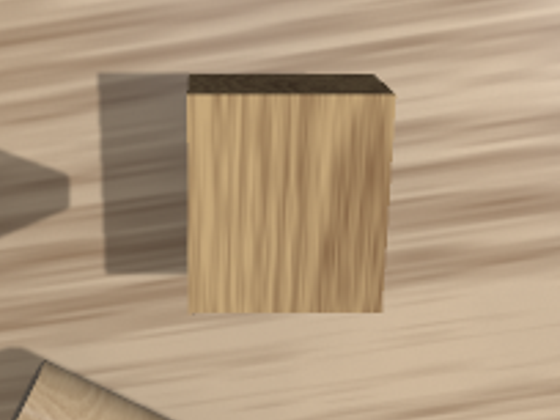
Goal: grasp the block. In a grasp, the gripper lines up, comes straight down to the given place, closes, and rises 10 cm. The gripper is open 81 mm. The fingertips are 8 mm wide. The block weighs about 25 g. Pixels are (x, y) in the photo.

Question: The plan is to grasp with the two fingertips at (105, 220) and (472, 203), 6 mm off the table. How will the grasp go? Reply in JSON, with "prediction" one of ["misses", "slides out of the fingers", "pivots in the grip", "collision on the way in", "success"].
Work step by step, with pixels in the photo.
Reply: Way in: clear.
The fingers overlap it by 16 mm from their tips.
Width at the pads: 39 mm
Once gripped, the pads press on it head-on.
Weight: about 25 g
Center of mass: (283, 191), 6 mm horizontally from the middle of where it's gripped
The pads can hold that.
Answer: {"prediction": "success"}
